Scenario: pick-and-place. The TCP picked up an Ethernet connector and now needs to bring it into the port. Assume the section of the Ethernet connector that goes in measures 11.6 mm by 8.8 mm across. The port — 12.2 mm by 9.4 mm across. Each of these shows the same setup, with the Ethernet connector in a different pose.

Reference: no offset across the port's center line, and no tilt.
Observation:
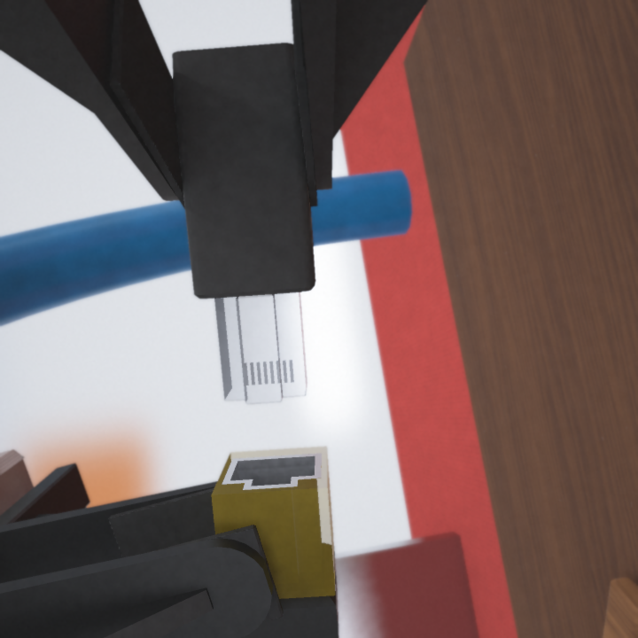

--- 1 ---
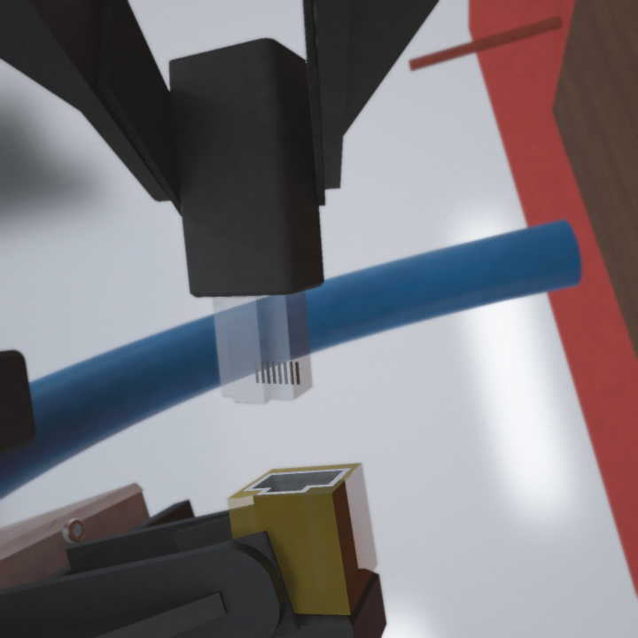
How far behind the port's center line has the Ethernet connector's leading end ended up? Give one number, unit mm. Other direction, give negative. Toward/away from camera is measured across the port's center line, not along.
-2.1
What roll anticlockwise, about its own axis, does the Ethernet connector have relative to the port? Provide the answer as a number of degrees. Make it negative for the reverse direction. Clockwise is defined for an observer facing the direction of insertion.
-4.1
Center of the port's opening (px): (298, 479)
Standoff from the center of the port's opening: 13.7 mm

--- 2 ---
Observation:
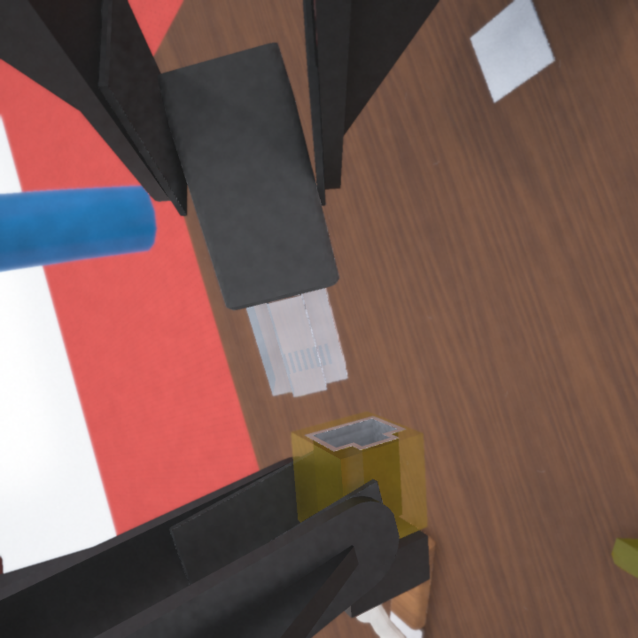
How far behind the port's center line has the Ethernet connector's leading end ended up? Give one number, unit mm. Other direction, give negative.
-3.6
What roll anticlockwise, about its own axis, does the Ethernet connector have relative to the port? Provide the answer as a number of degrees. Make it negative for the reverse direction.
-31.8
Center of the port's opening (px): (355, 432)
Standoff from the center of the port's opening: 10.3 mm

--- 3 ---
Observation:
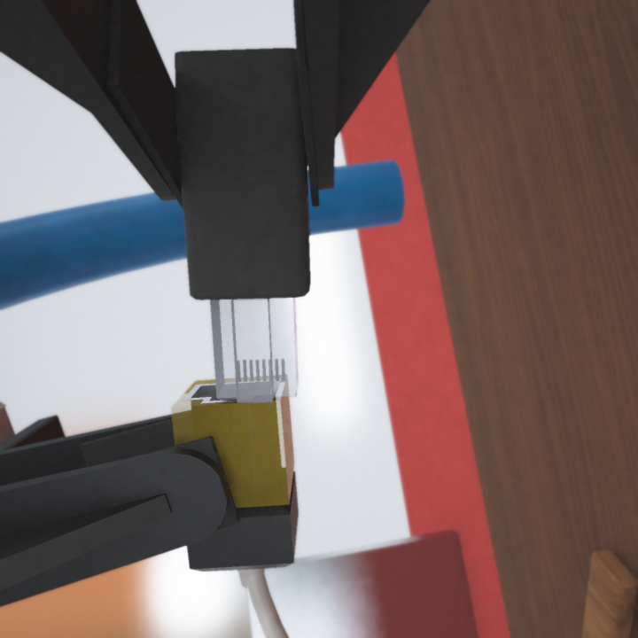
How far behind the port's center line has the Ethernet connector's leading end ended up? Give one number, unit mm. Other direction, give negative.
-4.8
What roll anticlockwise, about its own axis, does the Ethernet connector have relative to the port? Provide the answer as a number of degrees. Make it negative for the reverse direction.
0.0
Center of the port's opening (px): (234, 389)
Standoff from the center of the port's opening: 0.6 mm

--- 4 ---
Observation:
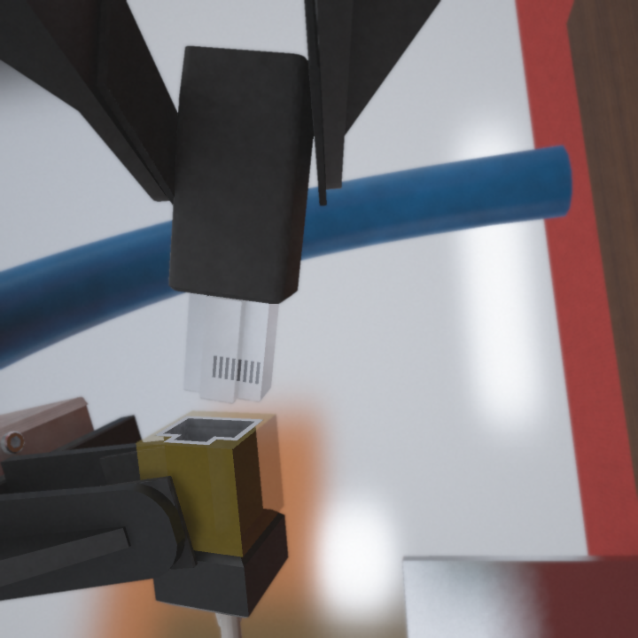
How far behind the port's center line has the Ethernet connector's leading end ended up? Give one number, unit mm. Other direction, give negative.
-2.5
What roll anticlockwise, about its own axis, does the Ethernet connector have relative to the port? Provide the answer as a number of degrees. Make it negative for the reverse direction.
10.1
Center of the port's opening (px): (209, 427)
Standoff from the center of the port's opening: 6.3 mm

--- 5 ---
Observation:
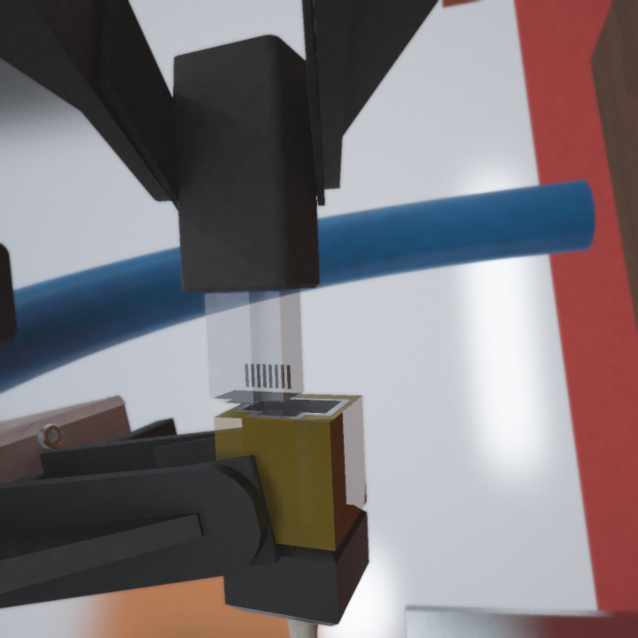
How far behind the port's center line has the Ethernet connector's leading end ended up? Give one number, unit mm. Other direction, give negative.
2.6
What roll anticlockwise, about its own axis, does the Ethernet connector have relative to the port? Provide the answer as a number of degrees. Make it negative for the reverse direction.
-3.1
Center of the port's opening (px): (292, 405)
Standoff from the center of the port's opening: 1.2 mm

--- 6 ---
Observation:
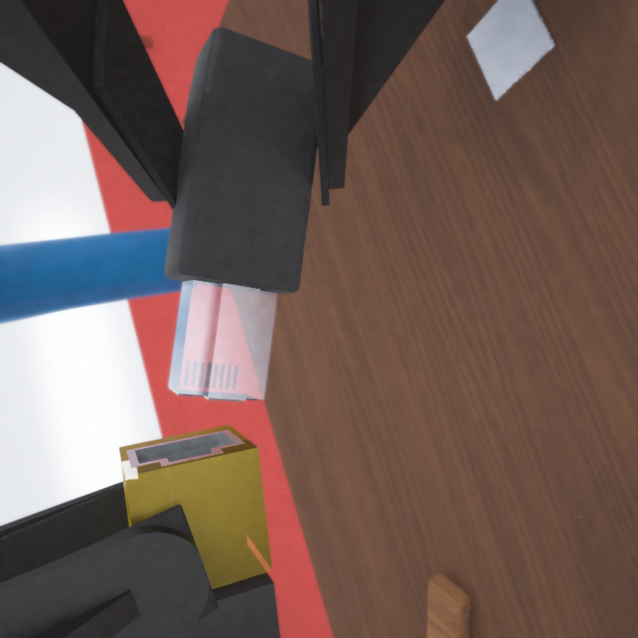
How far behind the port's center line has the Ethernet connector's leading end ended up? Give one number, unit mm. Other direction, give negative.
0.9
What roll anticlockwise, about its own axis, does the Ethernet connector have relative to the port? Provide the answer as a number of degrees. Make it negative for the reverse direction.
2.7
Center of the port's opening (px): (184, 447)
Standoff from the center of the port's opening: 6.2 mm

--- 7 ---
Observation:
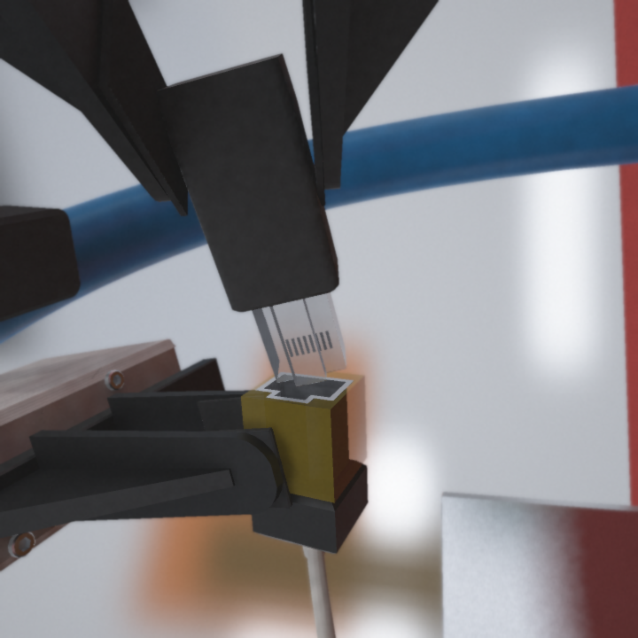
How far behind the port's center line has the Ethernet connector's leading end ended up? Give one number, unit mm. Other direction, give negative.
-0.6
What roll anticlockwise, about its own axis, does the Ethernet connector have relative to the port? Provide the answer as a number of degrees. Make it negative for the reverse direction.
22.3
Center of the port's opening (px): (305, 385)
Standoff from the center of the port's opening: 3.7 mm
